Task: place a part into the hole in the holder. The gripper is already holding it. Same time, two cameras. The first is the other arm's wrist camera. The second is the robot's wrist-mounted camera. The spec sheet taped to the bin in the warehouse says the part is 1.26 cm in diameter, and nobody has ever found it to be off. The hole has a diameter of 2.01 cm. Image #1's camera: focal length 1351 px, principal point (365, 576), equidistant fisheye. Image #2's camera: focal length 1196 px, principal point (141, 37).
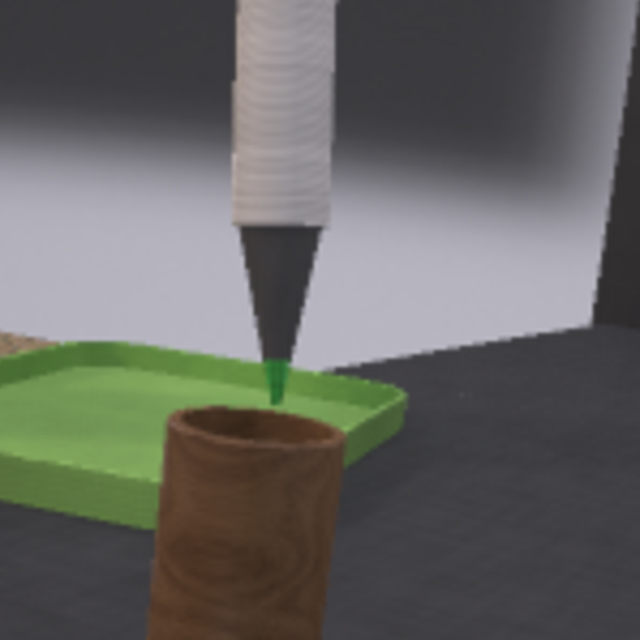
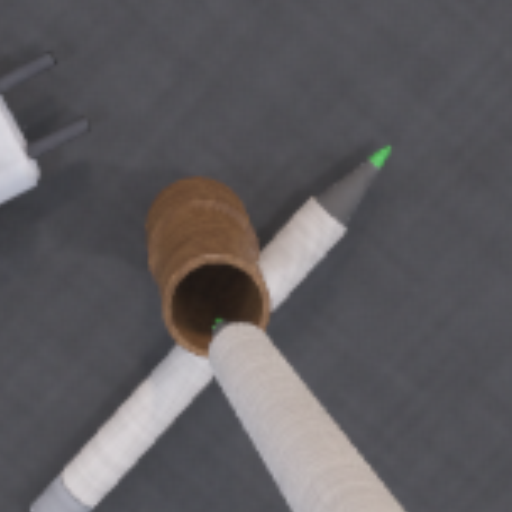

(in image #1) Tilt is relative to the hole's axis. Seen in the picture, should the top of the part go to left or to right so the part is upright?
right
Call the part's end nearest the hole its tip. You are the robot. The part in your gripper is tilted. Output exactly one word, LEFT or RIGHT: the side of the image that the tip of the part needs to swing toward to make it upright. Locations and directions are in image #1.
LEFT
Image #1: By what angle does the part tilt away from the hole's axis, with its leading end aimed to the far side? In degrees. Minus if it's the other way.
-5
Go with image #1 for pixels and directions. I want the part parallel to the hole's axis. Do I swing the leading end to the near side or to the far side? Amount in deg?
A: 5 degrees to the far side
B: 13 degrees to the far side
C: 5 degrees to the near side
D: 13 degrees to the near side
A
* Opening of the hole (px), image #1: (257, 424)
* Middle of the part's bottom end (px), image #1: (276, 404)
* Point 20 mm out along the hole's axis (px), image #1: (275, 272)
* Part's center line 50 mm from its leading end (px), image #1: (286, 23)
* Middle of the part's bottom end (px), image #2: (217, 321)
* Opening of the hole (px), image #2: (217, 307)
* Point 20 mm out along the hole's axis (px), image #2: (225, 341)
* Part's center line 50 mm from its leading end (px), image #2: (272, 402)
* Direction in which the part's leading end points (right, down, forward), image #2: [-0.12, -0.04, 0.99]
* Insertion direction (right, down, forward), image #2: [-0.02, -0.12, 0.99]
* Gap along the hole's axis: 0.3 cm
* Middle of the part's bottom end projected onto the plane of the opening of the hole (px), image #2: (216, 317)
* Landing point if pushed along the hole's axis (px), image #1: (273, 425)
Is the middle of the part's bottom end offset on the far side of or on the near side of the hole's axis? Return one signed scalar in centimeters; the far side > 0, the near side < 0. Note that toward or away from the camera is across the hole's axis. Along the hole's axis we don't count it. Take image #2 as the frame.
0.2
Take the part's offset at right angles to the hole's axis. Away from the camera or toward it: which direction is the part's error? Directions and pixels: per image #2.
Away from the camera.
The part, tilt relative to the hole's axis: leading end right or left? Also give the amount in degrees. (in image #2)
Left, 7 degrees
